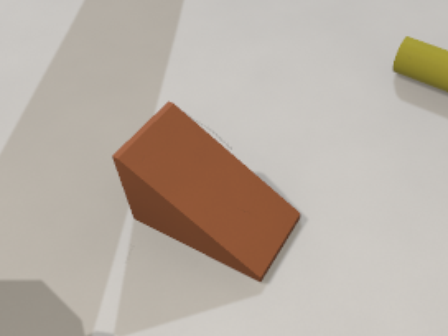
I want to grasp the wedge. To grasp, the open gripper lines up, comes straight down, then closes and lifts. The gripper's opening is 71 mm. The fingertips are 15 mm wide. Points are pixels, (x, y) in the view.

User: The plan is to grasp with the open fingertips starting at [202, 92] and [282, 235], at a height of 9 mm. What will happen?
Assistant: It slips out of the fingers as they lift.
